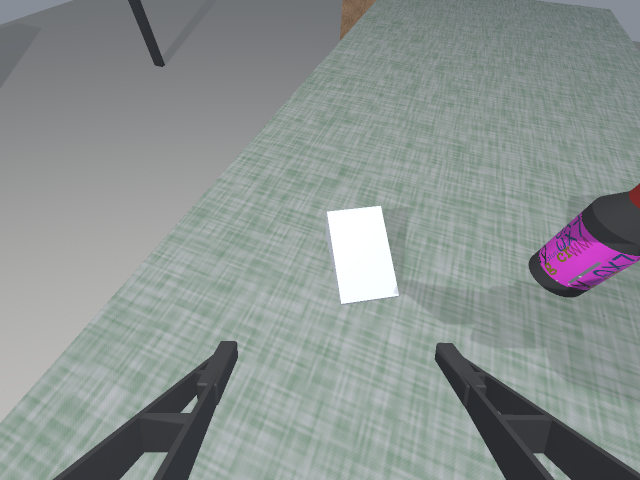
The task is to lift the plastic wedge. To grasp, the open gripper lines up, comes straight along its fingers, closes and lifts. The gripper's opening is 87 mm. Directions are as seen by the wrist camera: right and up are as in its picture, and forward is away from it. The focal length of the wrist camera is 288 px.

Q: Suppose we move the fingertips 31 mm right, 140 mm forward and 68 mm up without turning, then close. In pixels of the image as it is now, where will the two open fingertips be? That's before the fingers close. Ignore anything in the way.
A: [314, 218] and [408, 220]

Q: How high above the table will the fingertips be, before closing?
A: 30 mm

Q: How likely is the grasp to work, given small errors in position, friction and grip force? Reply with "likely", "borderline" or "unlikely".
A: likely

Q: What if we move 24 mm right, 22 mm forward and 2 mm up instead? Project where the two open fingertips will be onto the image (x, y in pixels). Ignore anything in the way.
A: [297, 328] and [465, 330]

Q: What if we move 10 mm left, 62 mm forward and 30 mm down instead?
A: [250, 358] and [382, 359]

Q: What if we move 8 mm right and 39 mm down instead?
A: [256, 438] and [453, 439]

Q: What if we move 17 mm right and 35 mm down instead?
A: [276, 428] and [473, 429]

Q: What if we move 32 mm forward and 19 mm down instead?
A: [254, 362] and [411, 363]

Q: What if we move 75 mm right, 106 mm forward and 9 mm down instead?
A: [368, 310] and [475, 311]

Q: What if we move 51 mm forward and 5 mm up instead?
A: [261, 310] and [402, 311]

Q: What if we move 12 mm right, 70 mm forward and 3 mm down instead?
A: [285, 314] and [412, 315]
